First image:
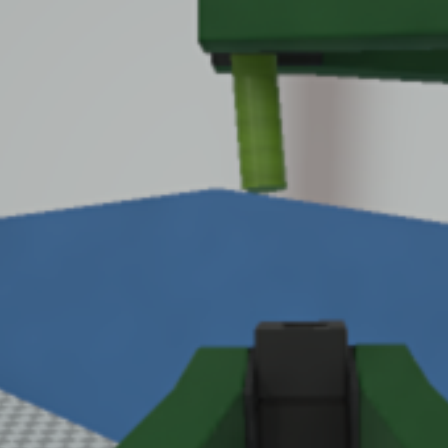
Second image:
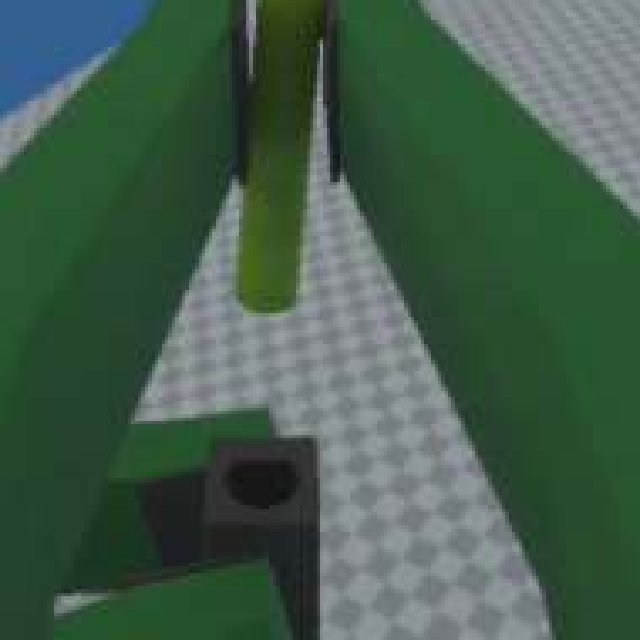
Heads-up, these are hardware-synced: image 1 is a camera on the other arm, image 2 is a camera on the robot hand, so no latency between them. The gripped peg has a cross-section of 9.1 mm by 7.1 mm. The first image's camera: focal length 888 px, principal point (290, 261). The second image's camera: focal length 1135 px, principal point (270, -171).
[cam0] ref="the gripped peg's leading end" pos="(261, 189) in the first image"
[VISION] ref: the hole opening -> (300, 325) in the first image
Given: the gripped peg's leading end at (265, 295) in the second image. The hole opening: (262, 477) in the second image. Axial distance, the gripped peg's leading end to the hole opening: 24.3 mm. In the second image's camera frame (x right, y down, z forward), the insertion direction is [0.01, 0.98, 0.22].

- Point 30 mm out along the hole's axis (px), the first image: (297, 156)
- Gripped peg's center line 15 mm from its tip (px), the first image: (255, 107)
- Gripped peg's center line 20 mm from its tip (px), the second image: (276, 162)
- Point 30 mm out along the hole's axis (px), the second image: (260, 288)
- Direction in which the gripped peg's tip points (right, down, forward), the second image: [-0.08, 0.98, 0.16]
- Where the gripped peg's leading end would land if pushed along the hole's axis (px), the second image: (267, 442)
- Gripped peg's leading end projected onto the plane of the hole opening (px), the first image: (264, 325)

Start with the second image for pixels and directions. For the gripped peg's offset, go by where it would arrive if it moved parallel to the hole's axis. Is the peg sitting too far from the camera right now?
Yes

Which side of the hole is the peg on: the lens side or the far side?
the far side

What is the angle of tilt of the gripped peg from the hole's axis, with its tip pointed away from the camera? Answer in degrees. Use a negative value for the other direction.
-4

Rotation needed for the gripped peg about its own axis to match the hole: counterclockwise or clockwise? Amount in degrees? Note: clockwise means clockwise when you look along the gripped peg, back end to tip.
14 deg counterclockwise

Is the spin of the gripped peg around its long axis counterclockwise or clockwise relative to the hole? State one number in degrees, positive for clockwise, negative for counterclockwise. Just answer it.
14
